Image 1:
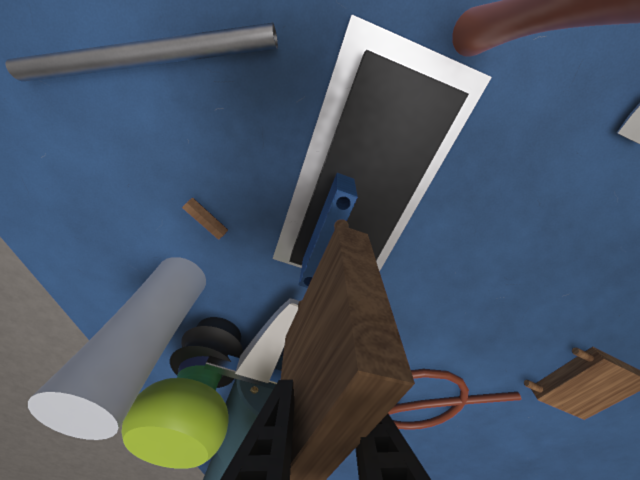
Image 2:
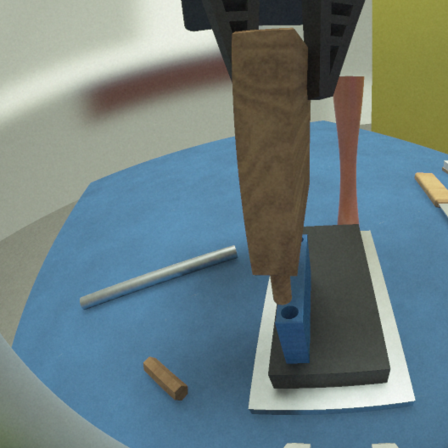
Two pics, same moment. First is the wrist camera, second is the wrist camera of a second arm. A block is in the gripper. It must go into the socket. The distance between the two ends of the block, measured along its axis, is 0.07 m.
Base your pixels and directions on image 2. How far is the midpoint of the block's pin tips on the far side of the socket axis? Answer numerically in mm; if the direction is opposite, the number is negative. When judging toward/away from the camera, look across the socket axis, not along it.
-4.8

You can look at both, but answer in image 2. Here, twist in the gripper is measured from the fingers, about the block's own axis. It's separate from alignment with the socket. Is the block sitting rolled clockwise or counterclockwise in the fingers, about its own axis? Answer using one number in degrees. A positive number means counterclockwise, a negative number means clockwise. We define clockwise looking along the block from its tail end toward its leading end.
-22

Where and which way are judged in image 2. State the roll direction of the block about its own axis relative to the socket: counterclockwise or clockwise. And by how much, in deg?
1° clockwise

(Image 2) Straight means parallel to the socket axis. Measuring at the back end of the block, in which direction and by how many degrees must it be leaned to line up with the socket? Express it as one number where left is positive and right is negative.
+4°

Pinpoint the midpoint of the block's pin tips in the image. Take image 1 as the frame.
x=321, y=267

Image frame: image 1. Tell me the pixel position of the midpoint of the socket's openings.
x=325, y=245

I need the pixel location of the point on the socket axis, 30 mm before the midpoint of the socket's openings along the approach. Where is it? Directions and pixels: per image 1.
x=322, y=287

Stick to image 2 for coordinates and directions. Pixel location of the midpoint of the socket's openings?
x=293, y=270

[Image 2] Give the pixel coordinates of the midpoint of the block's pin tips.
x=289, y=255

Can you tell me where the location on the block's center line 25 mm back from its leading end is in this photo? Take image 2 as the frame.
x=286, y=191

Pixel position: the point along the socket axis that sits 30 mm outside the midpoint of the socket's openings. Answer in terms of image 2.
x=284, y=202

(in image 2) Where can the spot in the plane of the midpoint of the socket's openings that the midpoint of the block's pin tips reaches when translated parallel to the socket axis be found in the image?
x=293, y=278

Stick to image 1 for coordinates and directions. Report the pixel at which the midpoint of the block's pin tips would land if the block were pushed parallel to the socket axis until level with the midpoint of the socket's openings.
x=322, y=254

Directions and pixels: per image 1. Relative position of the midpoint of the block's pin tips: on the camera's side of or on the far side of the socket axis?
far side

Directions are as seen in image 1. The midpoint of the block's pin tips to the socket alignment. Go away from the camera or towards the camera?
towards
